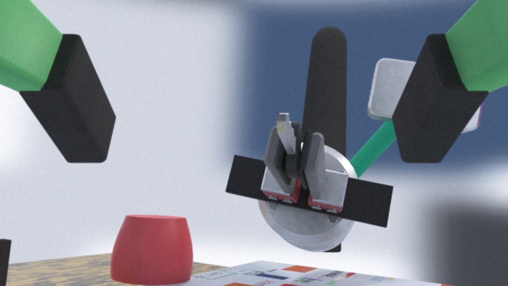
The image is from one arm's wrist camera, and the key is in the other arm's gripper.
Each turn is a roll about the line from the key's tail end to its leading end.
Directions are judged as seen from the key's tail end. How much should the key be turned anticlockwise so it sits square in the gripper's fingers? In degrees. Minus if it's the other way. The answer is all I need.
9
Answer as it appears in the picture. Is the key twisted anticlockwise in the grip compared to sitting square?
Yes
